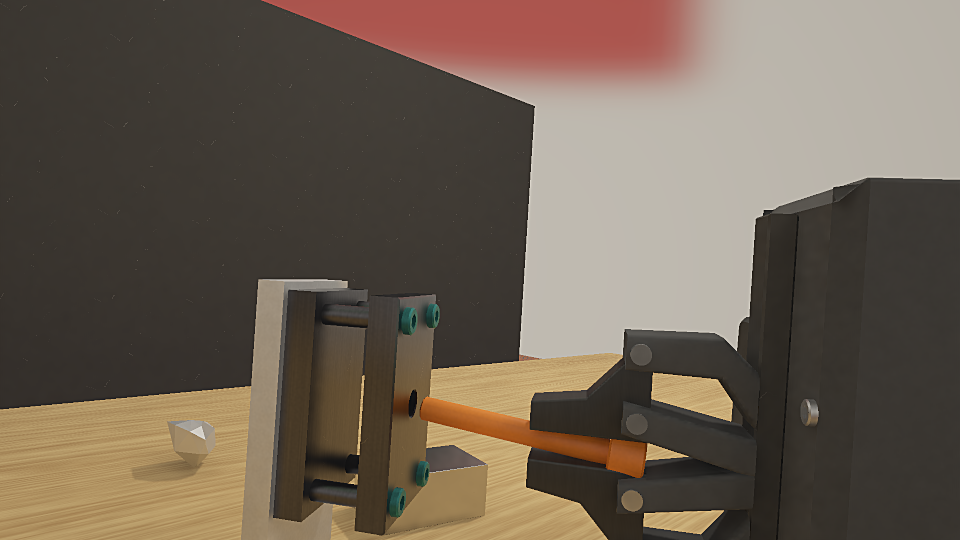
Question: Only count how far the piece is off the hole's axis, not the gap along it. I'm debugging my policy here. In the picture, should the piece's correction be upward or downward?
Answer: Upward

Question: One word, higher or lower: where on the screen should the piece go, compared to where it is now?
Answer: higher

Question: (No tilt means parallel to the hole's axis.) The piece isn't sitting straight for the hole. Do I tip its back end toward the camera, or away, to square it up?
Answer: Away

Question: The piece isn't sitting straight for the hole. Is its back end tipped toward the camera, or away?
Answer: Toward

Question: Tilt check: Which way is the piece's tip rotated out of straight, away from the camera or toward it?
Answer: The tip is rotated 2.8° away from the camera.

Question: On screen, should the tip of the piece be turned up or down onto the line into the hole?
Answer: down

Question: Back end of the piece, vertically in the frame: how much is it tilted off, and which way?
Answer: 6.4°, down

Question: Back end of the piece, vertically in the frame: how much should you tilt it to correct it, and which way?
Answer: 6.4°, up

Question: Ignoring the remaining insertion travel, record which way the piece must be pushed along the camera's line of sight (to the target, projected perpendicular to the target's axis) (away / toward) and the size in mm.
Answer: Toward, 4.4 mm

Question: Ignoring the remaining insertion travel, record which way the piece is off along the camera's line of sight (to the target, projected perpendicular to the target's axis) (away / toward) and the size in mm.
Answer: Away, 4.4 mm

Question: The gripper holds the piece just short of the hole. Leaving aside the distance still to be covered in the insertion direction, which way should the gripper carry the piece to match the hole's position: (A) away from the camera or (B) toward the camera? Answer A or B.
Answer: B
